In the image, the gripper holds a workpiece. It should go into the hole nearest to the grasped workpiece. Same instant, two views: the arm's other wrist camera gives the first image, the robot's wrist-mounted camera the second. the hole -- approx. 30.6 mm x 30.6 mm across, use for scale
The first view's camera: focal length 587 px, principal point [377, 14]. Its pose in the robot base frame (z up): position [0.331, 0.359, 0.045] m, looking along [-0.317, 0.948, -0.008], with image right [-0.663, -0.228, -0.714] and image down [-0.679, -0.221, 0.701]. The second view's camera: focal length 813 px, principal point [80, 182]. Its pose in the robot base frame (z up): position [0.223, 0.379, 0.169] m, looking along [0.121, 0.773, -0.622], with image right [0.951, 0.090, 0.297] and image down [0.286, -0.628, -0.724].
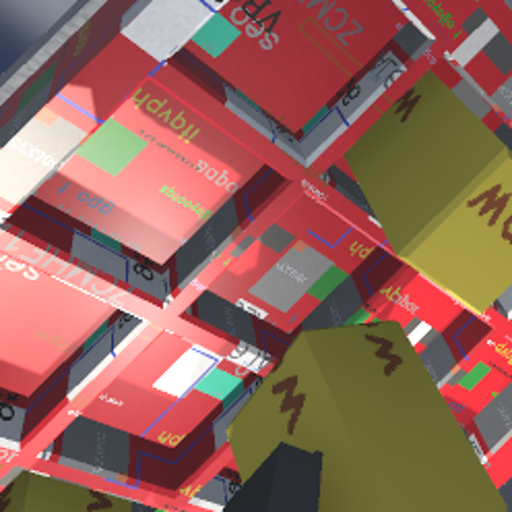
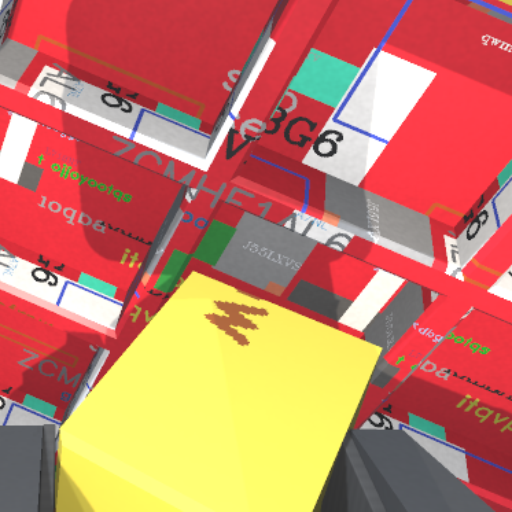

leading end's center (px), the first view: [314, 367]
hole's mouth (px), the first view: [302, 289]
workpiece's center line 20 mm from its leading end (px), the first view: [371, 493]
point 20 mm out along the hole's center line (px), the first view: [330, 381]
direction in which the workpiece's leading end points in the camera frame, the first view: [-0.50, -0.53, 0.69]
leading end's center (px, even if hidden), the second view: [266, 375]
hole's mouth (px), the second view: [278, 324]
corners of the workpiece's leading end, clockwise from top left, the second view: [201, 276], [374, 346], [329, 472], [178, 399]
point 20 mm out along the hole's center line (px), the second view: [267, 439]
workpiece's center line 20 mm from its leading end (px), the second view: [201, 484]
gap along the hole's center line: 14 mm
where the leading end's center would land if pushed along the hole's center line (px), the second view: [274, 301]
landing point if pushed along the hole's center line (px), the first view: [297, 307]
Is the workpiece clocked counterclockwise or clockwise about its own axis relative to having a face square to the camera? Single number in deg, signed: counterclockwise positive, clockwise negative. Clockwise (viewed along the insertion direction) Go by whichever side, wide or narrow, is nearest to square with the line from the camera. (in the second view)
11
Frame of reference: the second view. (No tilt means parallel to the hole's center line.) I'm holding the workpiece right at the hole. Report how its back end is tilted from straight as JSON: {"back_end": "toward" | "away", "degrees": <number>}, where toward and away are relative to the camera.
{"back_end": "toward", "degrees": 8}
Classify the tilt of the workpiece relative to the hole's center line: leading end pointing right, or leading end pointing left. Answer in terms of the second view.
right
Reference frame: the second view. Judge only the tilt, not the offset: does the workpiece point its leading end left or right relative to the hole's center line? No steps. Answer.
right
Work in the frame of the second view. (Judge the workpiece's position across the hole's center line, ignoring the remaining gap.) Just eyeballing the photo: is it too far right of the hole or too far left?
It's too far left.
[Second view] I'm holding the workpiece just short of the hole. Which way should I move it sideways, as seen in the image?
Right.
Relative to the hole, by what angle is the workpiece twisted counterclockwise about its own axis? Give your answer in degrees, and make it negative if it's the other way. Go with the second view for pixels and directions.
16
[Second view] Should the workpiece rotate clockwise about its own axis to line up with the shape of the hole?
yes
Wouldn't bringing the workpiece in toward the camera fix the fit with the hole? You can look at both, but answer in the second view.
No
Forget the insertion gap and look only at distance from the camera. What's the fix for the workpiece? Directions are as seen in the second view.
Move it away from the camera.
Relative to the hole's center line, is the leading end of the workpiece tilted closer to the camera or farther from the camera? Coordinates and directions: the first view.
closer
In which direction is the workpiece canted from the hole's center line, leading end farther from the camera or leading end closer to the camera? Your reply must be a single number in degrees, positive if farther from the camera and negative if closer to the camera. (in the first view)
-16
